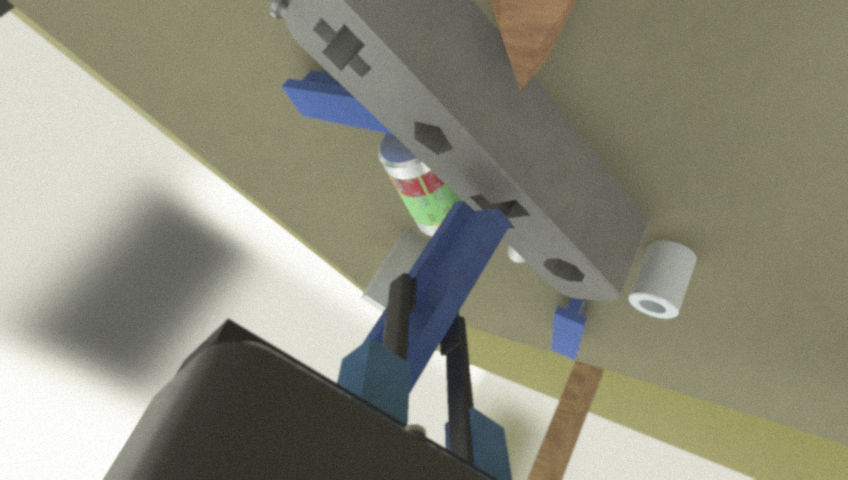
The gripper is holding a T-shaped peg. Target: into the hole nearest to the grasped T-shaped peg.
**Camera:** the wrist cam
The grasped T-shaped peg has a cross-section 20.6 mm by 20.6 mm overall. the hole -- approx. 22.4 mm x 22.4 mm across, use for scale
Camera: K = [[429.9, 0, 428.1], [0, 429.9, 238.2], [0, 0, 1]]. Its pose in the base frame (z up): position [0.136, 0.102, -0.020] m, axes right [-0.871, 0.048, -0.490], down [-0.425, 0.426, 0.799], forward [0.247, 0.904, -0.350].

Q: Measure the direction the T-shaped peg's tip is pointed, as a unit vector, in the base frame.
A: [-0.05, -0.06, -1.00]

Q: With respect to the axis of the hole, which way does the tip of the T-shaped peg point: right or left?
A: right

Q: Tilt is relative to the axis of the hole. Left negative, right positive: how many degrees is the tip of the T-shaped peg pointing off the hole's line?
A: 2°

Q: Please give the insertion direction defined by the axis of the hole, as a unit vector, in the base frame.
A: [0.00, 0.00, -1.00]

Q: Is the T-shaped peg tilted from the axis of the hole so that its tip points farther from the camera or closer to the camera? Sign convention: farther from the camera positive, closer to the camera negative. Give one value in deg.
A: -4

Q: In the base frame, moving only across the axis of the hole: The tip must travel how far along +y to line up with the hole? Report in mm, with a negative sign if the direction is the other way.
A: 8.0

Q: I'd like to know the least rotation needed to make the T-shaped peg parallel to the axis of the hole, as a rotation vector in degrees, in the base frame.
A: [3, -3, 0]

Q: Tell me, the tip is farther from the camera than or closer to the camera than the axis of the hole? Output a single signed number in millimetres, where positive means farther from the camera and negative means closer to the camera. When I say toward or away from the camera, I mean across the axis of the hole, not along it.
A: -7.4

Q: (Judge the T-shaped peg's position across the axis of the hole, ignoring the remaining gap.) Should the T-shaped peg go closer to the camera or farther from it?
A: Farther

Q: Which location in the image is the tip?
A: [487, 216]

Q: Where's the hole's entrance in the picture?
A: [504, 210]

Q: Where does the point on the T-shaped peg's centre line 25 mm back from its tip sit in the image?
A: [454, 270]

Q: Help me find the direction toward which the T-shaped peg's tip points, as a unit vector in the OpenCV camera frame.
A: [0.53, -0.80, 0.29]

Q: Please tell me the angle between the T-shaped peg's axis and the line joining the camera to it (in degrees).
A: 67

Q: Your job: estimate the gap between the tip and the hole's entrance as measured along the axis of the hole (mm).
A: 9.8

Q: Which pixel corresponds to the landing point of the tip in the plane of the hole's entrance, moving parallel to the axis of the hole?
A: [498, 197]

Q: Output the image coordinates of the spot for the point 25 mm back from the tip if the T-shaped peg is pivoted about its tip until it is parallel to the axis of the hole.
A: [457, 270]
